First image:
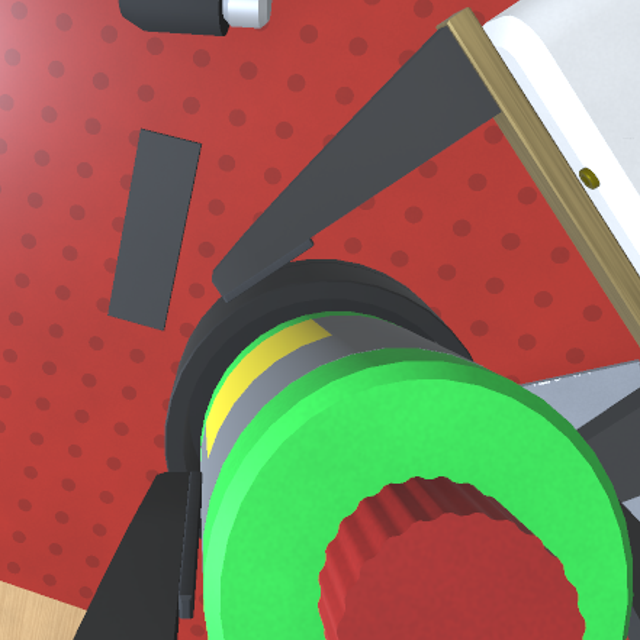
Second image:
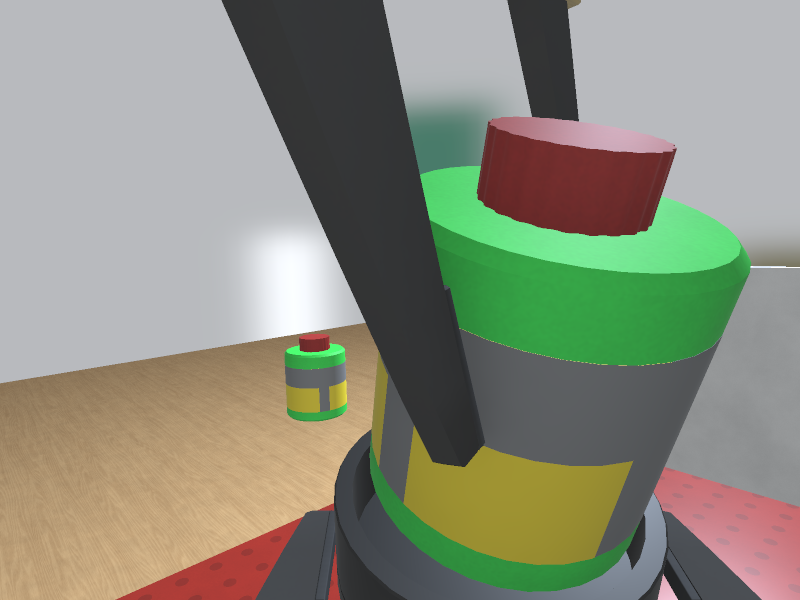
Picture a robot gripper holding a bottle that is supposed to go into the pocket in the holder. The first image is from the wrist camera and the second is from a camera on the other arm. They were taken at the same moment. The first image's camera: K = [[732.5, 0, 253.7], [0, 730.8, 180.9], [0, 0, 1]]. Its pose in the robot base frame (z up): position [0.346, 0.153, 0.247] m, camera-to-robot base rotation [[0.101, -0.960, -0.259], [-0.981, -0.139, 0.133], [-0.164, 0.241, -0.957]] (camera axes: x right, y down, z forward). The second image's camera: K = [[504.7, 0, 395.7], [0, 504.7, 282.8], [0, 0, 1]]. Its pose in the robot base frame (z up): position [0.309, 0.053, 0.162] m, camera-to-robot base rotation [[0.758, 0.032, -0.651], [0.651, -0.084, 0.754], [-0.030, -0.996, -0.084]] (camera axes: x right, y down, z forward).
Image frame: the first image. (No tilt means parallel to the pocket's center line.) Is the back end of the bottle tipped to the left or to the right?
right
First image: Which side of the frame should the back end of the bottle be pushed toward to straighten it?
Left
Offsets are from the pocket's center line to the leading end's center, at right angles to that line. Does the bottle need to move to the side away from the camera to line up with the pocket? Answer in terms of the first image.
Yes
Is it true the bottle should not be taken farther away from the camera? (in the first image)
No
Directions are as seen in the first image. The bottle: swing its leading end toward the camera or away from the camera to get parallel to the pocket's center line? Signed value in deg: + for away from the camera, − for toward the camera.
-7
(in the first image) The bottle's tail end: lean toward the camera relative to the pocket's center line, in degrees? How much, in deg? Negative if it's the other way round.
7
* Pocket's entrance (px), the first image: (329, 442)
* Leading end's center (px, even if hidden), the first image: (335, 446)
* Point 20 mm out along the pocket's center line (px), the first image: (341, 489)
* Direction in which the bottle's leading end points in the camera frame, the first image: [-0.08, 0.06, 0.99]
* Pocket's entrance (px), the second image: (492, 483)
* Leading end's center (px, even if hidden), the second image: (496, 470)
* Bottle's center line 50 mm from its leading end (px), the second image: (546, 266)
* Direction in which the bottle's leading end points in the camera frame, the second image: [-0.09, 0.89, 0.44]
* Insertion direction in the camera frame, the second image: [0.00, 0.95, 0.31]
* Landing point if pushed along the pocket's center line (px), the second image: (495, 487)
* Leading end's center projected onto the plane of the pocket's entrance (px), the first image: (333, 436)
